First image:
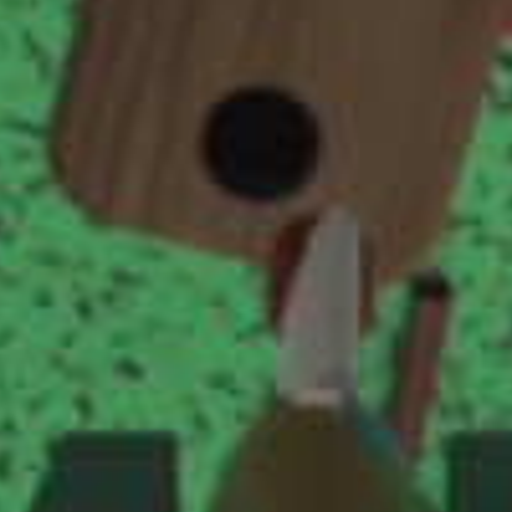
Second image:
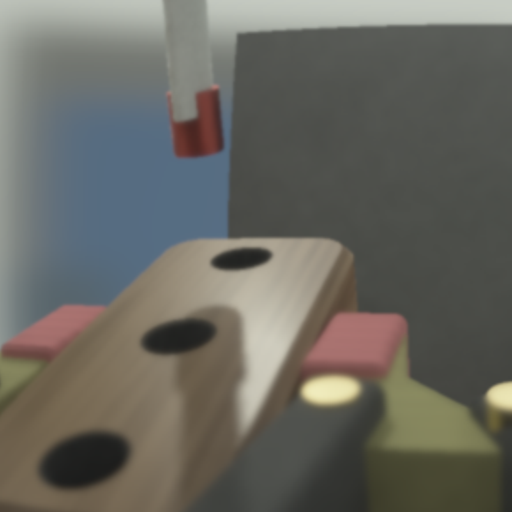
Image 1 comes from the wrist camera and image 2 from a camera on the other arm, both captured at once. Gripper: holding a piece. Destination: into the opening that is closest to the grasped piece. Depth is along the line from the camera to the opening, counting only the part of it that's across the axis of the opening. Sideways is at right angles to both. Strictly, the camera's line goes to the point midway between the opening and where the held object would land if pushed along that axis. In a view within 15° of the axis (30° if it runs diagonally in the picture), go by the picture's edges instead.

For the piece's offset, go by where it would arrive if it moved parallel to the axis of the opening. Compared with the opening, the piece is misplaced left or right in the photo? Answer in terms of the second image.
Left
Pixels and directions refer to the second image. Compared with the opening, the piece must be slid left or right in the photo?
Right
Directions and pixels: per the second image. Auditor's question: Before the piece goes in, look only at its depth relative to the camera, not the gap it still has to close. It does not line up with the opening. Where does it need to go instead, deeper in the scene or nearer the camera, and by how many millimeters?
Nearer the camera, 4.2 mm
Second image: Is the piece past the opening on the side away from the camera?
Yes
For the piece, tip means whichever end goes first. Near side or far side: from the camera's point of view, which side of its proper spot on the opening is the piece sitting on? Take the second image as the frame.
Far side
